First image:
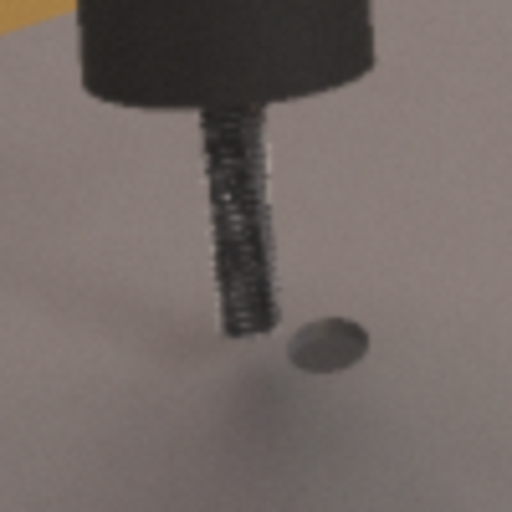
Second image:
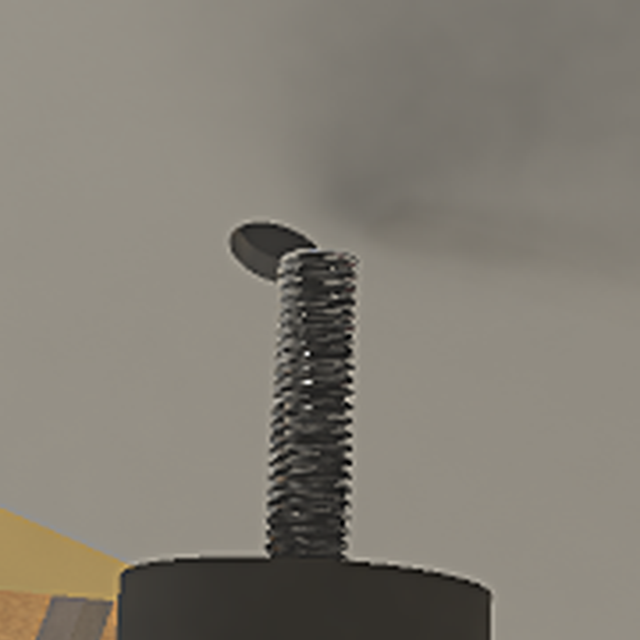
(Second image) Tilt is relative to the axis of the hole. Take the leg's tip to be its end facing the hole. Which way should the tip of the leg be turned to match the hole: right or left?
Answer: Right

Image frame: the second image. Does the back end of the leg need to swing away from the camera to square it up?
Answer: No

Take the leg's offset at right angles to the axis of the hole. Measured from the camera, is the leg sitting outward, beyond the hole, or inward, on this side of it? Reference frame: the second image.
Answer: Inward

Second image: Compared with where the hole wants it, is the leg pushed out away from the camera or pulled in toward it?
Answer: Pulled in

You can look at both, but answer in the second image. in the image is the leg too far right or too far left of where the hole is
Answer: too far right

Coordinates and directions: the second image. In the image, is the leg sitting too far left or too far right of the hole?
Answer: Right
